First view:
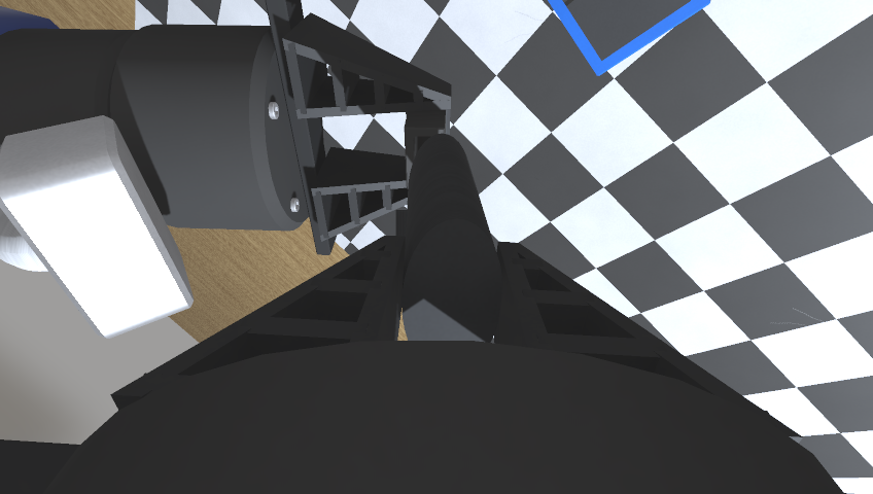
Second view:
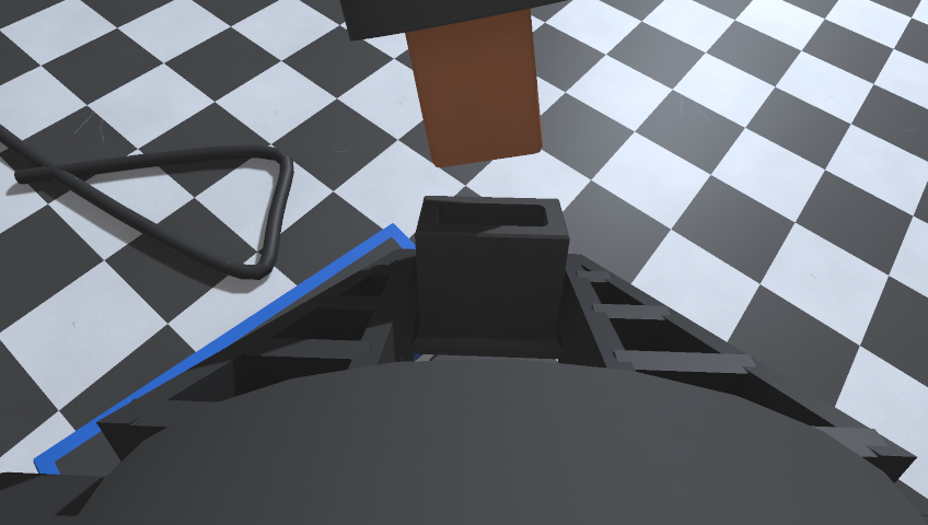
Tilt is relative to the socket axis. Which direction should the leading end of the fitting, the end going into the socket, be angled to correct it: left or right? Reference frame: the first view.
right

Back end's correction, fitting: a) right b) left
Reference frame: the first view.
b

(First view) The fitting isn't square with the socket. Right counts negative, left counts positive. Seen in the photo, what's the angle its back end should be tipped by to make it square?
3°

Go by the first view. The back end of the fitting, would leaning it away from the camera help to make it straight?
Yes

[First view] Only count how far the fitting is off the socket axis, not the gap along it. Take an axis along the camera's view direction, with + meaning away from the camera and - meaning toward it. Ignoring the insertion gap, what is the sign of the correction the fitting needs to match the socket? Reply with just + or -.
+

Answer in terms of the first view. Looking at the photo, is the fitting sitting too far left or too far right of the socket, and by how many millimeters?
Too far right, 4 mm

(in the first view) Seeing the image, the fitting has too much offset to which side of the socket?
The right

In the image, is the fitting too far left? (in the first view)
No
